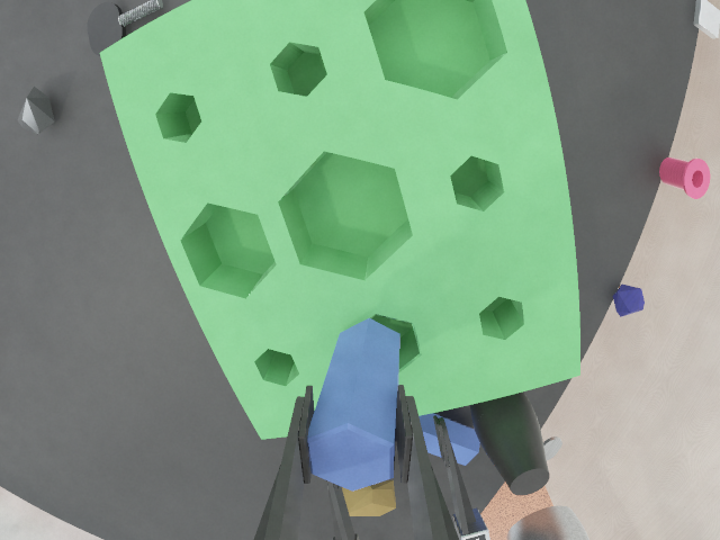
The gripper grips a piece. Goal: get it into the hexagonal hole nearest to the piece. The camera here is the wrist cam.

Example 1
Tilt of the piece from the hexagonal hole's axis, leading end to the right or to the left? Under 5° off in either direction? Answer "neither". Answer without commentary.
neither

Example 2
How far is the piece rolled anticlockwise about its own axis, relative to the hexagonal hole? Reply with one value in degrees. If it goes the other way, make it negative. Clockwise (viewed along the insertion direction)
-14.2

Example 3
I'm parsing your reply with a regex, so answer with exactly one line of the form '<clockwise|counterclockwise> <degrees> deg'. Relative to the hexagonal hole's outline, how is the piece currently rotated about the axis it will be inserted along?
clockwise 14.2 deg

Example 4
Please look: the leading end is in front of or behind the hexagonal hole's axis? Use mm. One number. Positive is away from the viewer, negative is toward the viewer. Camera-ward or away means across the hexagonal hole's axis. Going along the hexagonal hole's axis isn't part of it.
-0.8

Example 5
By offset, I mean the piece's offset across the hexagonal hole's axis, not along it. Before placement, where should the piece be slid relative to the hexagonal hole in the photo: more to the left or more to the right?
It should be slid more to the right.

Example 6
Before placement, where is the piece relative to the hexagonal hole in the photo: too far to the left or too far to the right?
It's too far to the left.

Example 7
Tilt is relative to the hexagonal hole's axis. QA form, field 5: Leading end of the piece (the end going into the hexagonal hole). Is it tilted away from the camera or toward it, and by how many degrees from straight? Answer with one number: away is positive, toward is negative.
2.8°
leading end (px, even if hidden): (370, 347)
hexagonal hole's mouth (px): (385, 346)
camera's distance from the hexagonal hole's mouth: 19.2 cm
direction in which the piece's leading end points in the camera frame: [0.11, -0.33, 0.94]
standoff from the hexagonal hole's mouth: 2.6 mm
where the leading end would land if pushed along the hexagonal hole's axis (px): (370, 344)
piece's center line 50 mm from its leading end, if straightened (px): (363, 421)
